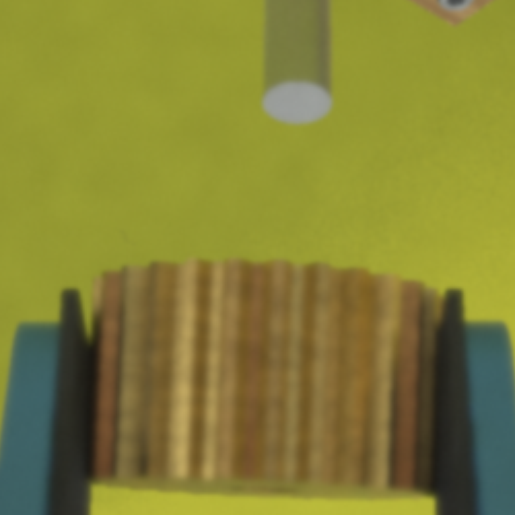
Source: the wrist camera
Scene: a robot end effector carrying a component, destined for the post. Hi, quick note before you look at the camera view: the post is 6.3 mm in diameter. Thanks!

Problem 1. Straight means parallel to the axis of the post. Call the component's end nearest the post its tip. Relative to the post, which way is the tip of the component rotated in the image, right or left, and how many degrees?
Right, 1.8 degrees
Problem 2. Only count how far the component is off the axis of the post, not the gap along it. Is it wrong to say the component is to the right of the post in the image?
Yes
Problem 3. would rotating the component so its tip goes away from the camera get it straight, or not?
yes
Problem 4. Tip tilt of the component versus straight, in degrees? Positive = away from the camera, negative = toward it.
-19.9°
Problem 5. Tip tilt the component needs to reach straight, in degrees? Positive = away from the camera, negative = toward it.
+19.9°
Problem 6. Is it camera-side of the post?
Yes.
